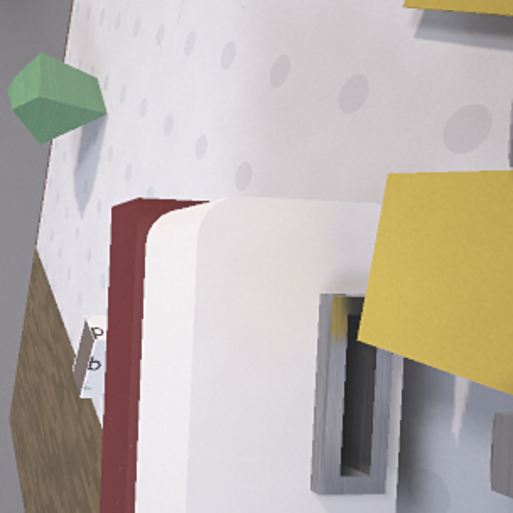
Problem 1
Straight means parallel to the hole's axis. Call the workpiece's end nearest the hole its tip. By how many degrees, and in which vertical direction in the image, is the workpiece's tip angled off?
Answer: 9° up
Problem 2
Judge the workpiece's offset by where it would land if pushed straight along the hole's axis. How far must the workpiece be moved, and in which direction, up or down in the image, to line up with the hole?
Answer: 28.6 mm down
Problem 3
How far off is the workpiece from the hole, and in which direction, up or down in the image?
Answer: 28.6 mm up
